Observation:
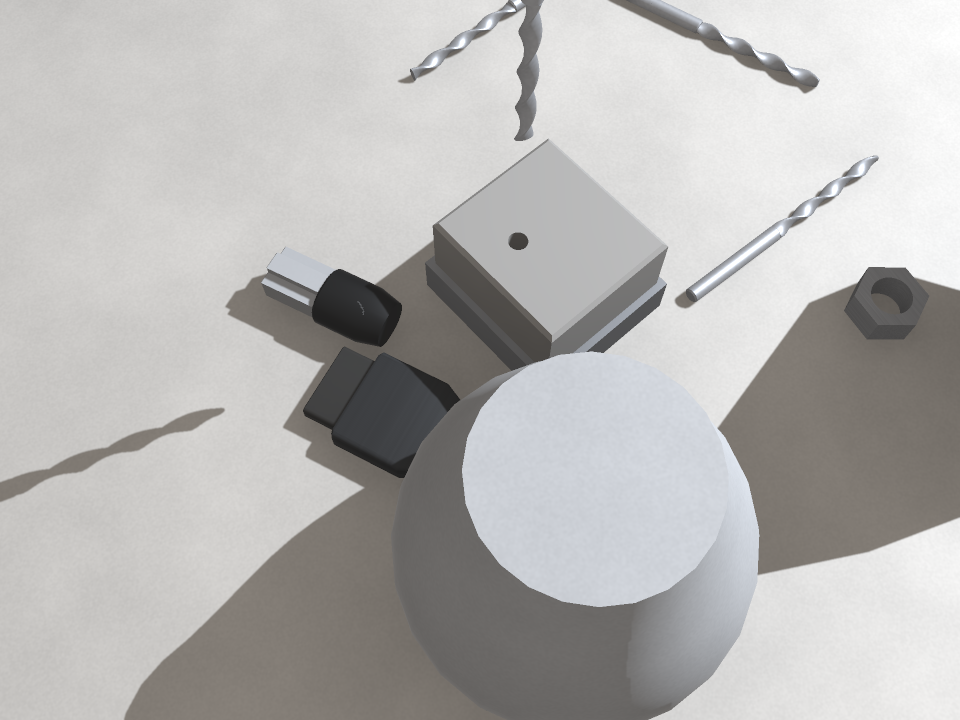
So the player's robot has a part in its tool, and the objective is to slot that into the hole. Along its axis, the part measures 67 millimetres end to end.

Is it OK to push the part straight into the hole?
Yes. It's lined up and straight, so slide it straight in.

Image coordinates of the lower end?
(523, 136)

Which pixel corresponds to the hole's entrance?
(518, 241)

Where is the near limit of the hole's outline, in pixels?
(517, 250)

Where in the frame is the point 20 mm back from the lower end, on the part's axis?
(528, 68)

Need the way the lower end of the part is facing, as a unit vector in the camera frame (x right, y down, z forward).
[0.00, 0.41, 0.91]

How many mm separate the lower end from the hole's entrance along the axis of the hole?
39.8 mm

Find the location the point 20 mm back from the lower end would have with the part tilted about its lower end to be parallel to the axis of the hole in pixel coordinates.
(528, 68)

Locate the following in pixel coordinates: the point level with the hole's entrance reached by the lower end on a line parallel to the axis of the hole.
(517, 241)

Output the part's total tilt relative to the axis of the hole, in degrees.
0.2°
